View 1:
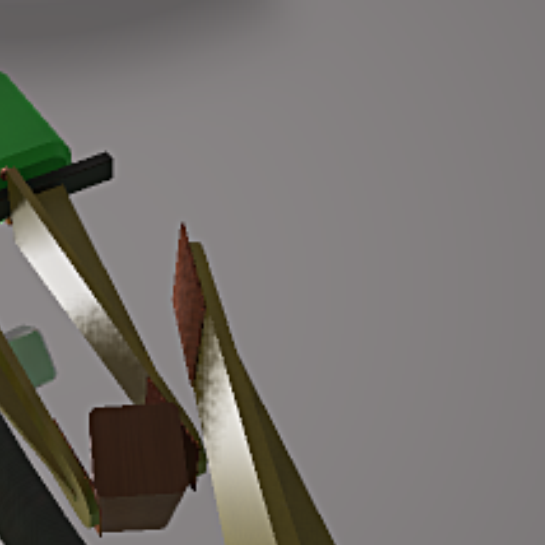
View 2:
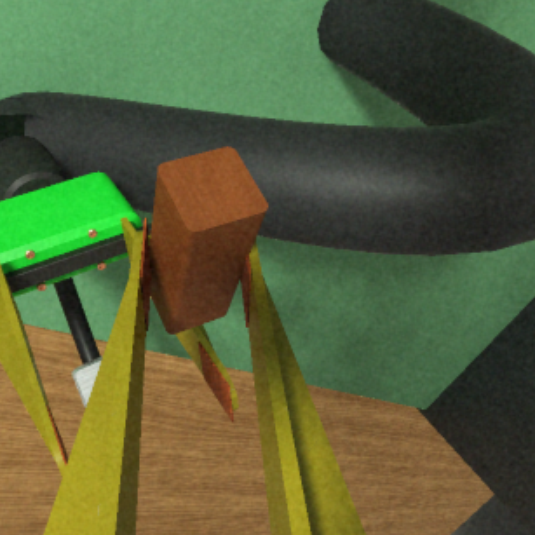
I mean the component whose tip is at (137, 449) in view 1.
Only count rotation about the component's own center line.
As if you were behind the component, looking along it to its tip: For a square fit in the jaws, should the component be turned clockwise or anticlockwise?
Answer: Clockwise
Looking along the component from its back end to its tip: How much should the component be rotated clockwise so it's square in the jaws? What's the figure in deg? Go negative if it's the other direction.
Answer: 22
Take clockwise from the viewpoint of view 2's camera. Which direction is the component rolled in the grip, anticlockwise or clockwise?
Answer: Anticlockwise
